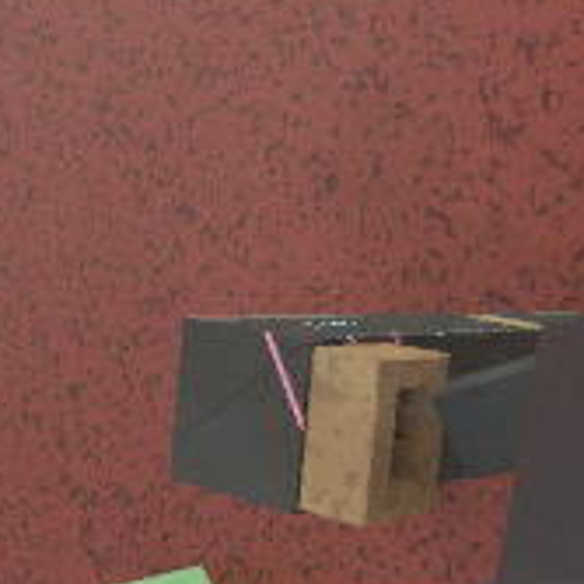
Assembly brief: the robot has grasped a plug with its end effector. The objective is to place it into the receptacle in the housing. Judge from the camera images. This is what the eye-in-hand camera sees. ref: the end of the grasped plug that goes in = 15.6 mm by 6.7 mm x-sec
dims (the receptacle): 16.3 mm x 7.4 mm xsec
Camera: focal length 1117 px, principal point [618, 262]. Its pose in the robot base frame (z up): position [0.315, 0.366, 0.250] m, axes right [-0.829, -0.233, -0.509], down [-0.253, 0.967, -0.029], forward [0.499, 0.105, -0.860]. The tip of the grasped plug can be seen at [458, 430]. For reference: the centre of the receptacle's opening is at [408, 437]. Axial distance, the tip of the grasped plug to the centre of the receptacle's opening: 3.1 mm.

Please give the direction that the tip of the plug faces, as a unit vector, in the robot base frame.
[0.86, 0.51, 0.01]

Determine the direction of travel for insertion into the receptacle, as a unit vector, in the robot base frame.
[0.99, 0.16, 0.00]

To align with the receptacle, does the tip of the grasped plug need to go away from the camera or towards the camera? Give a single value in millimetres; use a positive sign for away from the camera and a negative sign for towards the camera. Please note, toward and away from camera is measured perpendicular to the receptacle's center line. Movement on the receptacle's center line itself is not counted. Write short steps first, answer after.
Tip at [458, 430], receptacle at [408, 437]
Gap along the axis ≈ 3.1 mm
Pushed straight in, it lands at [444, 427]
Its miss has a component of 31.6 px away from the camera
Scale that way ≈ 3.84 px/mm
Offset = 31.6 / 3.84 = 8.2 mm
Final answer: -8.2

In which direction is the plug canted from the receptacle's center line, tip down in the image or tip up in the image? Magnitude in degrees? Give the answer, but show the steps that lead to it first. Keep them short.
Tip at [458, 430]
10 mm back along its center line: [506, 417]
If it were straight, that would be at [507, 441]
The difference has a component of 22.6 px up in the image
At about 6.27 px/mm, that's 22.6 / 6.27 = 3.6 mm
Its tail end leans asin(3.6 / 10) = 21° that way, so its tip points down in the image
Final answer: down, 21 degrees

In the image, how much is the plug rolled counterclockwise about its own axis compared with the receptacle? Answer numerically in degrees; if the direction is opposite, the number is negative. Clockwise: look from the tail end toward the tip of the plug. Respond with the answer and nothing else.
+23

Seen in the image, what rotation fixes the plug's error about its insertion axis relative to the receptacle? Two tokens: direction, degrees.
clockwise 23

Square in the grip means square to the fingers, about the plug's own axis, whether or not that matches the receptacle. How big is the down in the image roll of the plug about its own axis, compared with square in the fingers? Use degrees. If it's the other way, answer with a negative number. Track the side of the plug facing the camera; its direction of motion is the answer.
-3

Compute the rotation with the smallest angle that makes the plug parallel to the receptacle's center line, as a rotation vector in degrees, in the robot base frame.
[0, 0, -22]

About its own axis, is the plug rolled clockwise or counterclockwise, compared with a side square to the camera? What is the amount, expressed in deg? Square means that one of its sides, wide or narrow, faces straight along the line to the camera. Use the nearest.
counterclockwise, 20 degrees

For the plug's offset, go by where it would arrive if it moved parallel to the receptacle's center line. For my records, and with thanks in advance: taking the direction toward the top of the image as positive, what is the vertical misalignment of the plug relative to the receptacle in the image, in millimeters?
+2.9 mm

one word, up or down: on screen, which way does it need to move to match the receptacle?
down

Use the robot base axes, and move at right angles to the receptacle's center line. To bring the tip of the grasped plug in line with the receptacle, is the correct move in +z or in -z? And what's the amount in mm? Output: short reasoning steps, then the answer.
Move down in the image ≈ 2.9 mm, along [-0.15, 0.96, 0.24]
Move away from the camera ≈ -8.2 mm, along [-0.04, 0.24, -0.97]
z: 2.9 × 0.24 + -8.2 × -0.97 = 8.6 mm
Final answer: +z, 8.6 mm
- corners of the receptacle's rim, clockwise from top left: [398, 388], [428, 385], [419, 484], [388, 490]
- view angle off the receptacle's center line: 51 degrees
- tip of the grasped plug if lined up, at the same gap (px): [423, 441]
